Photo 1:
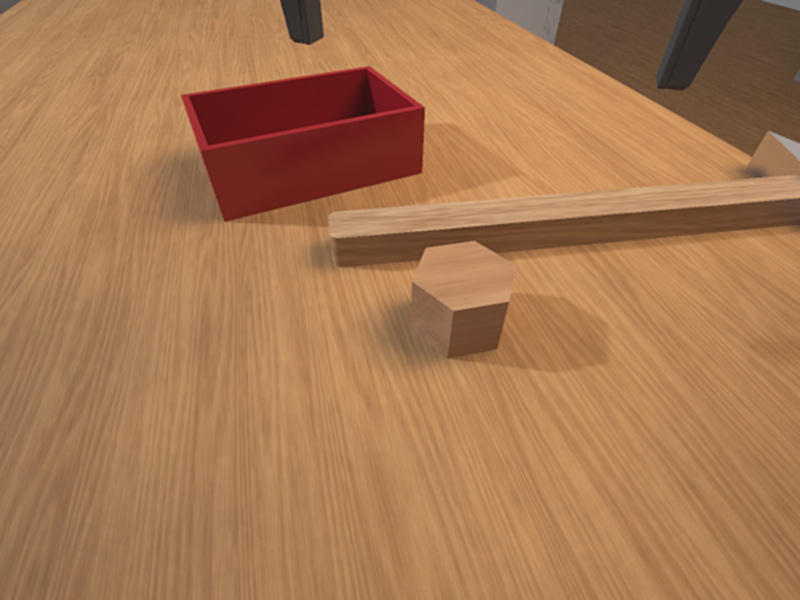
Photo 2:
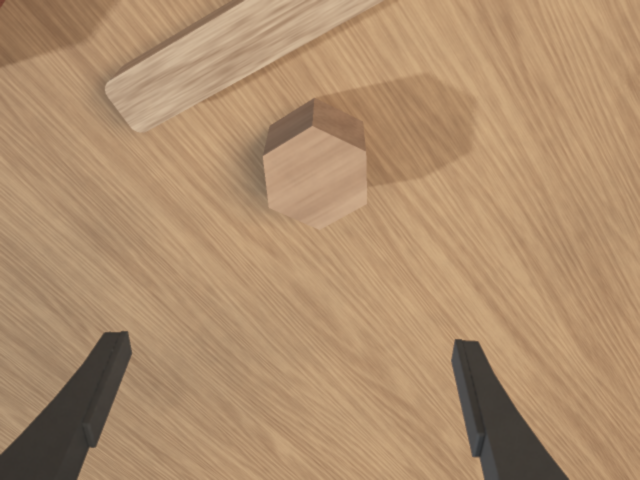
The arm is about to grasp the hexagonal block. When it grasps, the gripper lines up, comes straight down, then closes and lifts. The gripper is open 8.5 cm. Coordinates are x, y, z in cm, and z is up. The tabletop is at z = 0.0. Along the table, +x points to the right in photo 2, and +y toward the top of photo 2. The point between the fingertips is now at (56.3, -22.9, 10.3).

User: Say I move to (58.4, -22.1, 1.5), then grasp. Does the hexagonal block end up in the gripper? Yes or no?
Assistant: Yes
